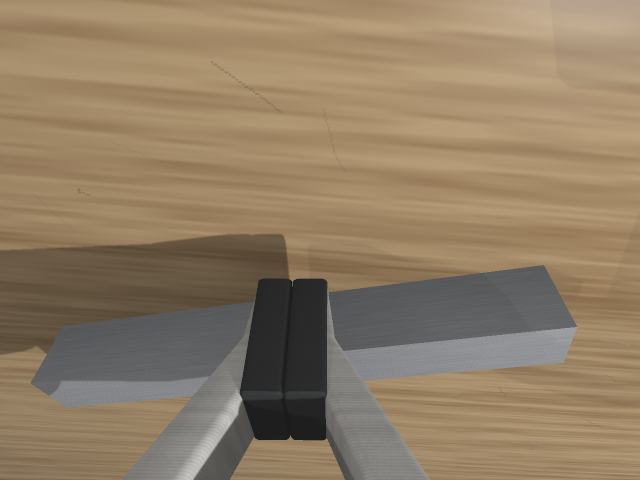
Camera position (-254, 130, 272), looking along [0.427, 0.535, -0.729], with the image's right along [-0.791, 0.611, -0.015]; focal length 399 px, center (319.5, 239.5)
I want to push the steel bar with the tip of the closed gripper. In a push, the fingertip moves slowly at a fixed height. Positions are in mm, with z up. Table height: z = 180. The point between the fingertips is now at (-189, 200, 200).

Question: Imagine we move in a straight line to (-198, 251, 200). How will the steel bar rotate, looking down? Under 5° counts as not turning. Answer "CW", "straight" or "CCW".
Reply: CW
